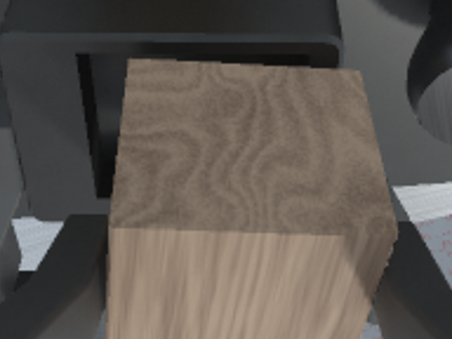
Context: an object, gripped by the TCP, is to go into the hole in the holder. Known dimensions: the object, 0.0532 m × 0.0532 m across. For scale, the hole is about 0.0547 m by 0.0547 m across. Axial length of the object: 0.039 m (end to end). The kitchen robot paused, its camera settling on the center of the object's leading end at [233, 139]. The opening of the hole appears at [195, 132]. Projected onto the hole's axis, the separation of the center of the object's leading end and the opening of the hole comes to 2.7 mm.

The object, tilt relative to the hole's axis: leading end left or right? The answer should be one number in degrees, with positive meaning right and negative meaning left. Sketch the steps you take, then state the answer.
Leading end at [233, 139]
30 mm back along its center line: [238, 263]
If it were straight, that would be at [232, 263]
The difference has a component of 5.5 px right
At about 4.75 px/mm, that's 5.5 / 4.75 = 1.2 mm
Its tail end leans asin(1.2 / 30) = 2° that way, so its leading end points left
Final answer: -2
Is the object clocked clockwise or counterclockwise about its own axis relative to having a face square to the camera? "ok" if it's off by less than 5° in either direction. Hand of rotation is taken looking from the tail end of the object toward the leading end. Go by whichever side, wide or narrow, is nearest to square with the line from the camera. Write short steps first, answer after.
Across its leading end, its midline runs from [127, 134] to [336, 143]
Square to the camera, that would run from [127, 143] to [338, 134]
So it's rolled about 8° clockwise
Final answer: clockwise
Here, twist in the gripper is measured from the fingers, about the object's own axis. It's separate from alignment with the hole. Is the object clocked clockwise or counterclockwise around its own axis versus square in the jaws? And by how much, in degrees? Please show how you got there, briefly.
Across its leading end, its midline runs from [127, 134] to [336, 143]
Square in the fingers, that would run from [127, 141] to [338, 136]
So it's rolled about 6° clockwise
Final answer: clockwise, 6°
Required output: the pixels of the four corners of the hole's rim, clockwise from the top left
[75, 53], [310, 54], [299, 201], [96, 199]
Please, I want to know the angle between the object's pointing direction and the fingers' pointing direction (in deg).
29°
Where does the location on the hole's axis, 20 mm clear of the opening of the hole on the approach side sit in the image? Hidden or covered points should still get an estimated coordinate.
[190, 208]
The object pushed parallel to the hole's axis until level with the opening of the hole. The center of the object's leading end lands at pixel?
[233, 129]
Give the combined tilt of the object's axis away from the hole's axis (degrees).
2°
